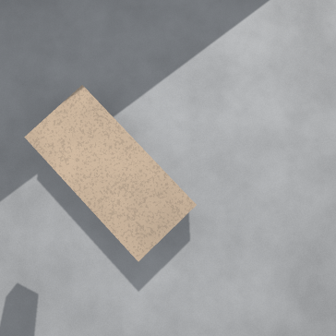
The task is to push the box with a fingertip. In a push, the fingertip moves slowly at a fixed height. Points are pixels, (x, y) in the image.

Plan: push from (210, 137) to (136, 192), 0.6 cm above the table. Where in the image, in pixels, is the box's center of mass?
(111, 170)

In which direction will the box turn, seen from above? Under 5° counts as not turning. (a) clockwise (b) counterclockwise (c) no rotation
a
